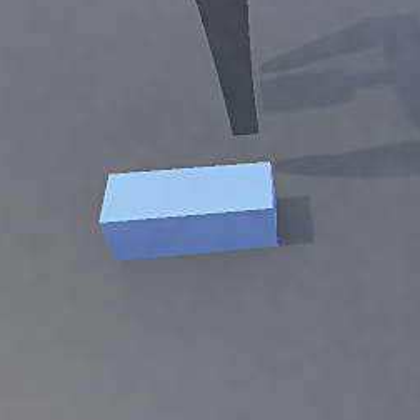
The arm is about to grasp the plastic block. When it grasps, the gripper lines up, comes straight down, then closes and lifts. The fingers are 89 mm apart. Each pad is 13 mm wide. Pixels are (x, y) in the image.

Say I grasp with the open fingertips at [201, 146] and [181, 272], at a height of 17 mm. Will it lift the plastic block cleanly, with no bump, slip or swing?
Yes
